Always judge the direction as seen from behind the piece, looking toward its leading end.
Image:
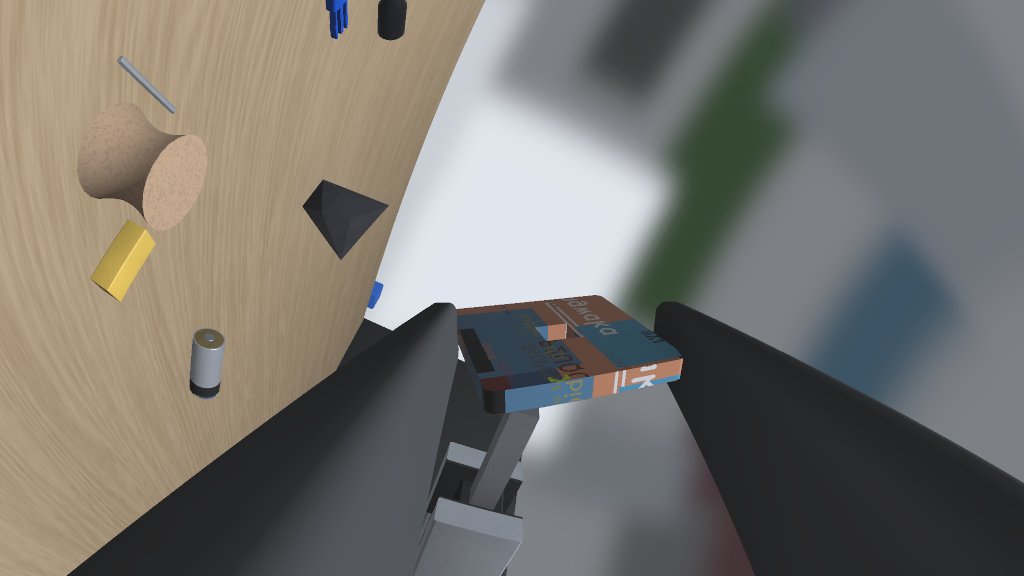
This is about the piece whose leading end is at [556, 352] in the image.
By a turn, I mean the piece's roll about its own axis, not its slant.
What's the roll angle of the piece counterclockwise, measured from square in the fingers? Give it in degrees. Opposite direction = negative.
16
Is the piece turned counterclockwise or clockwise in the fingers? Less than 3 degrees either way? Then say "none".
counterclockwise
